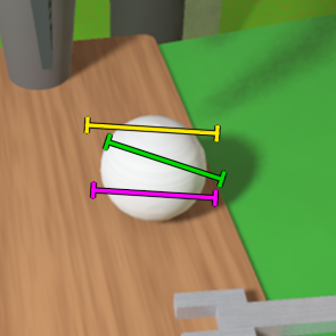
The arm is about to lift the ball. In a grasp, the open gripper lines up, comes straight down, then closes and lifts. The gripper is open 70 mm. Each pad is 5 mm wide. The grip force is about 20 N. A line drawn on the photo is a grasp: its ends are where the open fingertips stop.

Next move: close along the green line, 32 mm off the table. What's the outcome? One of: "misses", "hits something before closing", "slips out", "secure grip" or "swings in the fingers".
secure grip
